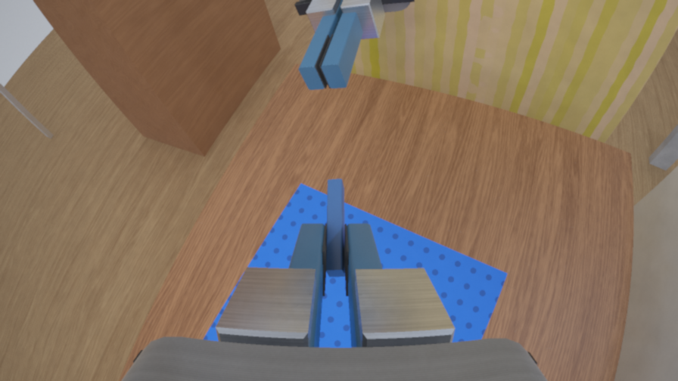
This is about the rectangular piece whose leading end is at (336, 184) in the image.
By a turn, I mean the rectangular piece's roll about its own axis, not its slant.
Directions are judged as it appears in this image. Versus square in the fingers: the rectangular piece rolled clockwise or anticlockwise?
Anticlockwise
